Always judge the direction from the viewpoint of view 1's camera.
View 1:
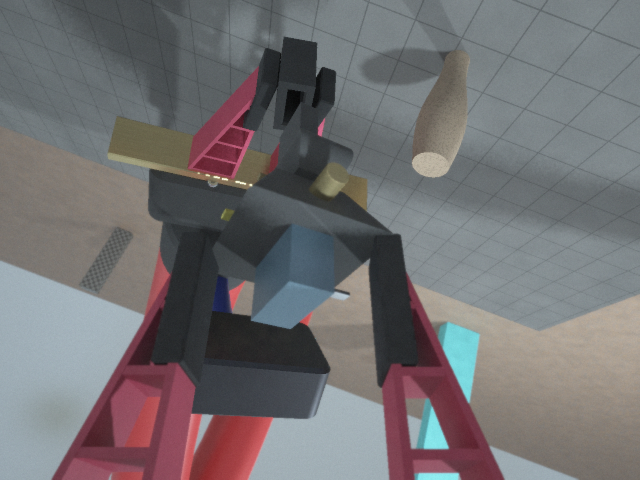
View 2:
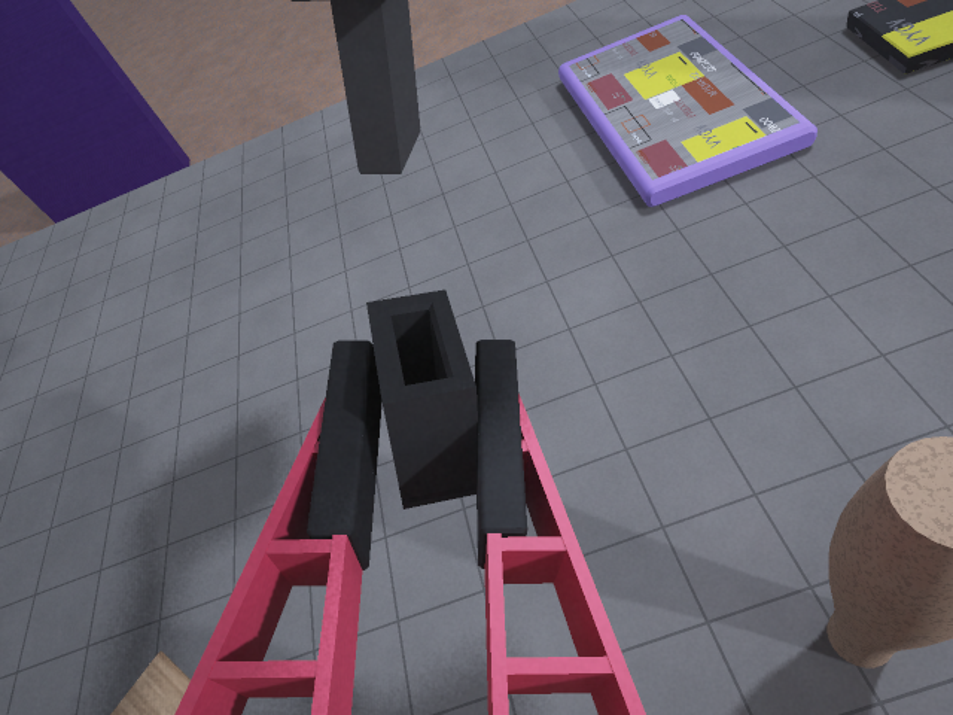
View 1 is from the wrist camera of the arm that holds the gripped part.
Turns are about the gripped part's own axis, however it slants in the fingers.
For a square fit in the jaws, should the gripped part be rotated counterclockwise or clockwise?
Counterclockwise
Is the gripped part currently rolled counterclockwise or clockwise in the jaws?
Clockwise
